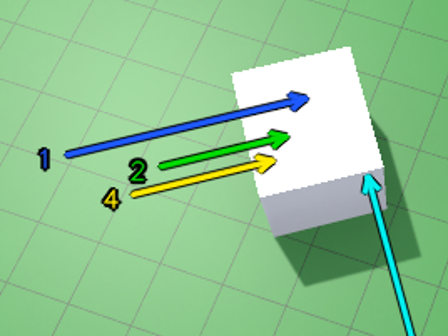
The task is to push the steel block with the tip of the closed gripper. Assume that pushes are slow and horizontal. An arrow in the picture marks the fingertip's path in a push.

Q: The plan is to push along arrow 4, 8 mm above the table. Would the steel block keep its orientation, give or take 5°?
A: Yes
